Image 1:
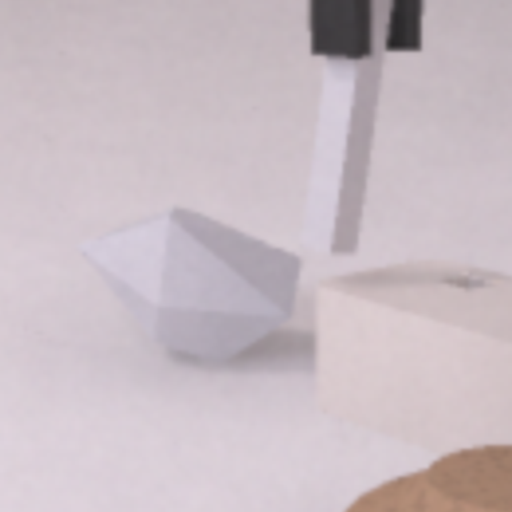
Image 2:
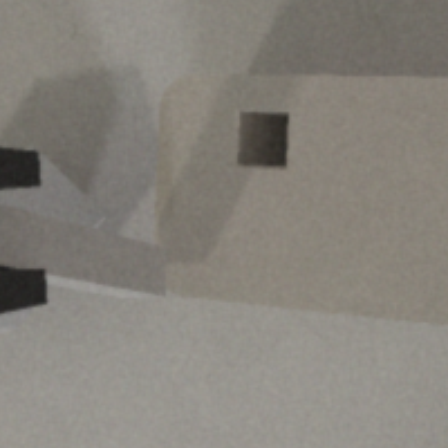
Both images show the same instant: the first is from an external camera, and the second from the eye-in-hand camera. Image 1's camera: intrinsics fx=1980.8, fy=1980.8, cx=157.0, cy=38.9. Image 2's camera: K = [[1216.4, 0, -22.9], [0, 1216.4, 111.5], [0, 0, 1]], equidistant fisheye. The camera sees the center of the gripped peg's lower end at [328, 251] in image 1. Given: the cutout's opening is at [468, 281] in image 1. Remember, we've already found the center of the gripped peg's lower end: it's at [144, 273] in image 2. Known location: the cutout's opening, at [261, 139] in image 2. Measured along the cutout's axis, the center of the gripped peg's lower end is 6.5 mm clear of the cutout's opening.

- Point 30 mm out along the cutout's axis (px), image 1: [471, 139]
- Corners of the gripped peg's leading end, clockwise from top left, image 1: [300, 247], [326, 247], [356, 254], [330, 254]
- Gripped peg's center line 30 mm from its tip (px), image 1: [348, 108]
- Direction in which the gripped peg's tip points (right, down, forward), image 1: [-0.14, 0.99, 0.01]
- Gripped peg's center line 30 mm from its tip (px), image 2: [46, 251]
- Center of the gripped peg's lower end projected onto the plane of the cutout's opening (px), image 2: [163, 270]
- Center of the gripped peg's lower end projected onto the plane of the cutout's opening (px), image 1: [327, 281]
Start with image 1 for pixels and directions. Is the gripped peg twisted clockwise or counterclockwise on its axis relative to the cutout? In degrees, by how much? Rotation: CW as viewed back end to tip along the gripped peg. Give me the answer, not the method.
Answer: Counterclockwise, 7.4°
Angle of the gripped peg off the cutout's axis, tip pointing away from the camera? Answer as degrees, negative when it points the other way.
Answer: -7.2
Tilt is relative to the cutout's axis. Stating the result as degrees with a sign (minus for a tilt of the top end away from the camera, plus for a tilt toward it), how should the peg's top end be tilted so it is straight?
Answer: +7.2°
